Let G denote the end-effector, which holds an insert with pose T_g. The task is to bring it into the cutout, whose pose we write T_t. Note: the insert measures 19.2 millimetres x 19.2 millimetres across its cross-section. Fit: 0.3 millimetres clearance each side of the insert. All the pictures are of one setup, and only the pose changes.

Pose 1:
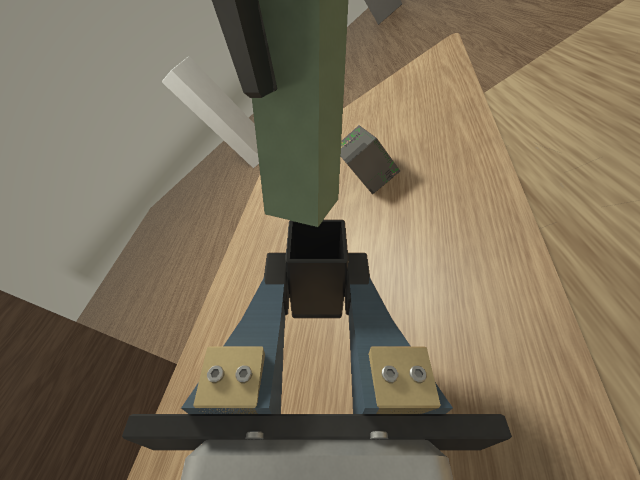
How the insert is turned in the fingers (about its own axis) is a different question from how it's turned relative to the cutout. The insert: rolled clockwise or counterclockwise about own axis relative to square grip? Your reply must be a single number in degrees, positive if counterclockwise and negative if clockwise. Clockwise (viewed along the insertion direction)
5
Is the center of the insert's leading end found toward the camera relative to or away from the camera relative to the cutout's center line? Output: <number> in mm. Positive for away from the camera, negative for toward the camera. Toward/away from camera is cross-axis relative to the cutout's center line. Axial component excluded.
-0.5
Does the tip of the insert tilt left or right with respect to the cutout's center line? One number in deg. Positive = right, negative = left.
-1

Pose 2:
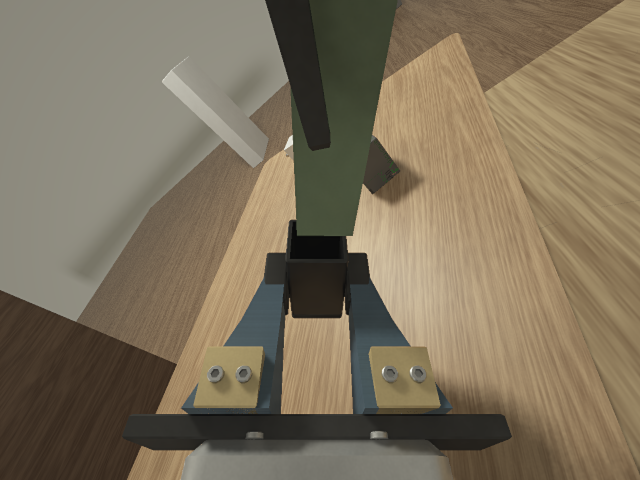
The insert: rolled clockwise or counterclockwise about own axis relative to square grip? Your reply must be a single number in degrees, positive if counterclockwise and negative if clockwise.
0
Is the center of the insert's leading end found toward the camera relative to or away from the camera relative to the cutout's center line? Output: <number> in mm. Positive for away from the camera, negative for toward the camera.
1.3
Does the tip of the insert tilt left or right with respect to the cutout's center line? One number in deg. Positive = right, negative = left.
-1

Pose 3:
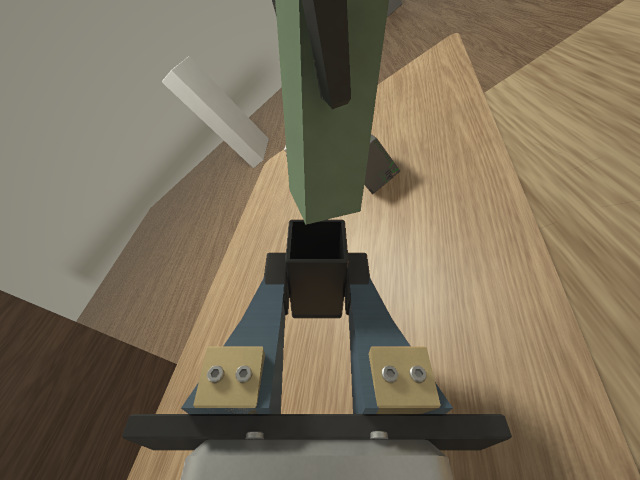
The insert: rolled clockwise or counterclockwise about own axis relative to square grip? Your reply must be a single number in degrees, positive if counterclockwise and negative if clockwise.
0
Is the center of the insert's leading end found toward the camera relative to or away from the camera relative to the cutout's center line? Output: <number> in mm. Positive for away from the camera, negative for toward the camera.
1.1
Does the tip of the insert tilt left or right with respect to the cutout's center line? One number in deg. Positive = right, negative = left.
0

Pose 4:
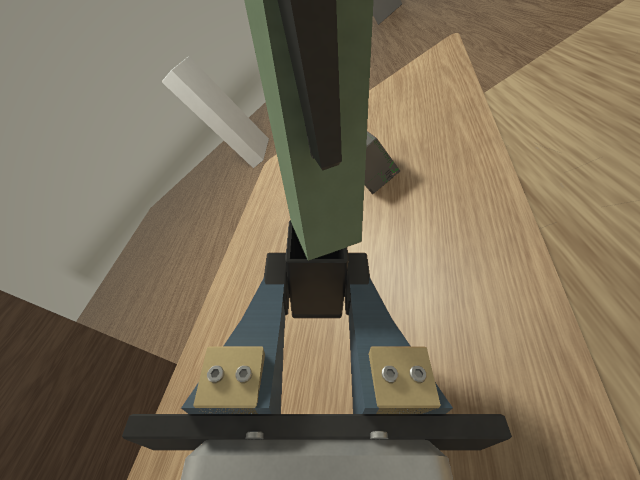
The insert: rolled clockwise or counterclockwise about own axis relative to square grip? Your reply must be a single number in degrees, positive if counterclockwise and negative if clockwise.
0
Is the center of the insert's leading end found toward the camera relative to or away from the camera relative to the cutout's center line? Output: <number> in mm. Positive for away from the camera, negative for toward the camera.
-5.6
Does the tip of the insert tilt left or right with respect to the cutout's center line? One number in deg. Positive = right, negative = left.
4

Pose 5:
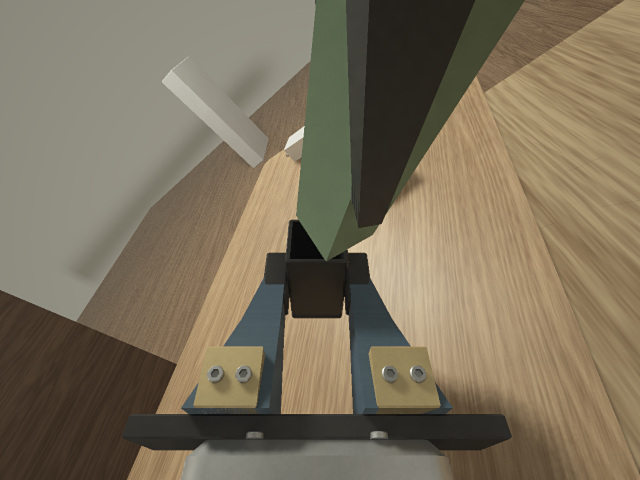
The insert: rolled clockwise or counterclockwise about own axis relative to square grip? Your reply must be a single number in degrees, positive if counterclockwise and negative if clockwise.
23
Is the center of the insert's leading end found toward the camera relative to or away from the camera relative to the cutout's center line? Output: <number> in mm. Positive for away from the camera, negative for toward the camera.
-5.8
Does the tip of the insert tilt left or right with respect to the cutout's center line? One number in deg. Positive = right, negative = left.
-7

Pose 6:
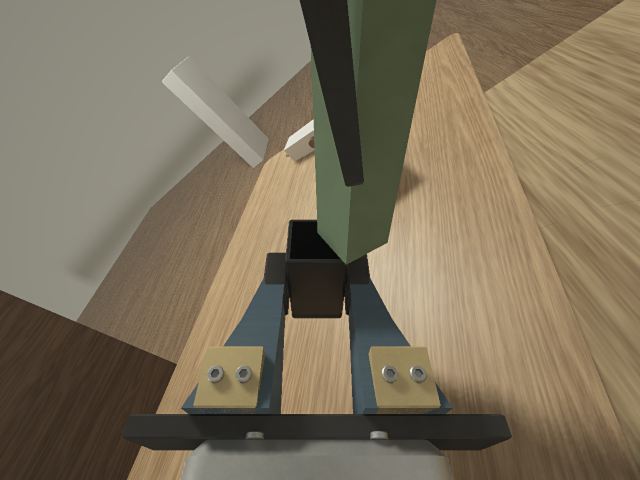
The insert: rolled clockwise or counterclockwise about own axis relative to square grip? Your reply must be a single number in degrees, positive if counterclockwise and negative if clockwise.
32
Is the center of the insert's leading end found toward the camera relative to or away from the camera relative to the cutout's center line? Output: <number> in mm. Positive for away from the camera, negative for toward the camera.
1.3
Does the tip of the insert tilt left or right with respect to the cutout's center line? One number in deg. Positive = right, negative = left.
2

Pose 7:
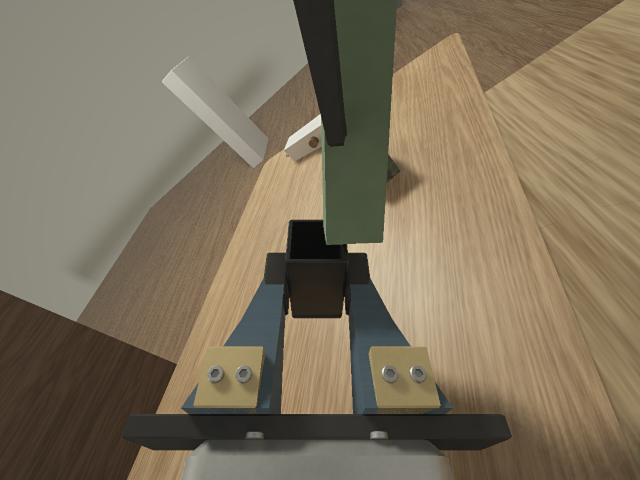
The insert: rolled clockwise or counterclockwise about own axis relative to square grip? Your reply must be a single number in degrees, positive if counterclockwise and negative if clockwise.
13
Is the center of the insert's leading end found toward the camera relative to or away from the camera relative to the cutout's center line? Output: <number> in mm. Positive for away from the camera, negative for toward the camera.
-1.9
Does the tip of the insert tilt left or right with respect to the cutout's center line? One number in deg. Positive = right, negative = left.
3

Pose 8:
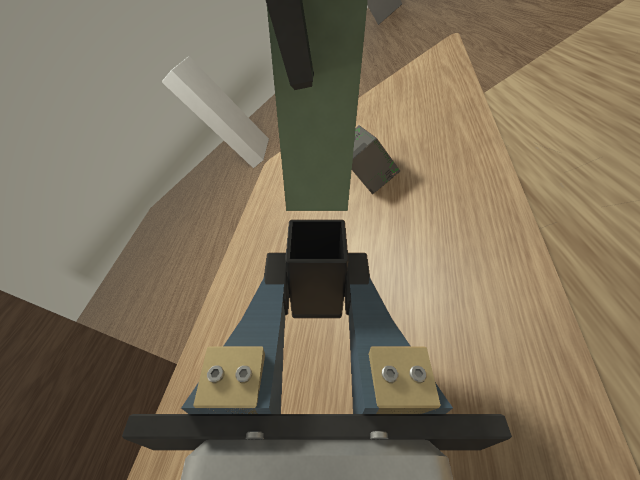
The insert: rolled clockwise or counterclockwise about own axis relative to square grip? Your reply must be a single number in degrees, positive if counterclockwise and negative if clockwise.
0
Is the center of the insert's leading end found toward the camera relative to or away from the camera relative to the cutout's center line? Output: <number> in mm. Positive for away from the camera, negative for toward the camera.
0.0
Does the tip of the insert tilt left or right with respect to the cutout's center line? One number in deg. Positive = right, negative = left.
0
